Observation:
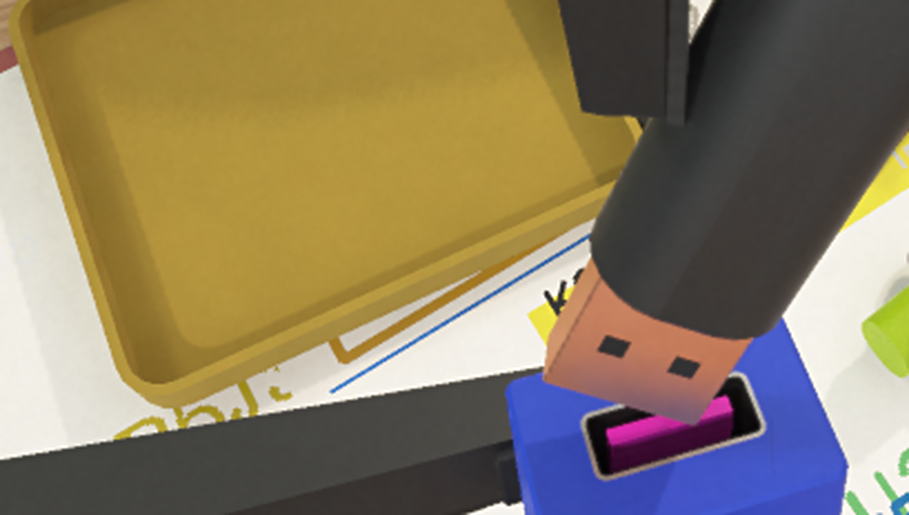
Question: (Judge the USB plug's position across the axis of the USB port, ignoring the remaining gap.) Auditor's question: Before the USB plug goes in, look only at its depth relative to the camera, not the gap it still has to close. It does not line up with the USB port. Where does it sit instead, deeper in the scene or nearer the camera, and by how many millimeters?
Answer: Deeper in the scene, 1 mm
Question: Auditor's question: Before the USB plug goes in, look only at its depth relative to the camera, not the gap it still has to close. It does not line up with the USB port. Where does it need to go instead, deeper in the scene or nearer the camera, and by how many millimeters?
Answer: Nearer the camera, 1 mm
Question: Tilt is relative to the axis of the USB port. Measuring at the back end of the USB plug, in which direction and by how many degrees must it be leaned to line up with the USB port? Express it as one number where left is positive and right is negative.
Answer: +23°
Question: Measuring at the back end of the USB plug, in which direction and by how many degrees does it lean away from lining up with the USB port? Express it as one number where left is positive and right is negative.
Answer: -23°
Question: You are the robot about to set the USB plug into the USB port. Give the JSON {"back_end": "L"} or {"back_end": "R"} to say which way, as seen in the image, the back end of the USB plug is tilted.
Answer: {"back_end": "R"}
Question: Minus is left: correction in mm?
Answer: 4 mm
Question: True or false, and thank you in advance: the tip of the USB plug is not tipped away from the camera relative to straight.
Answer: True
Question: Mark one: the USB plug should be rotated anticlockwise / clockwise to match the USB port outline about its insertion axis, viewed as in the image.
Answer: anticlockwise
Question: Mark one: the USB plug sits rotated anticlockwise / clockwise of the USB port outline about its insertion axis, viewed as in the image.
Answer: clockwise
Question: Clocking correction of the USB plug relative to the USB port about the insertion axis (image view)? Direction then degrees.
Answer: CCW 20 deg
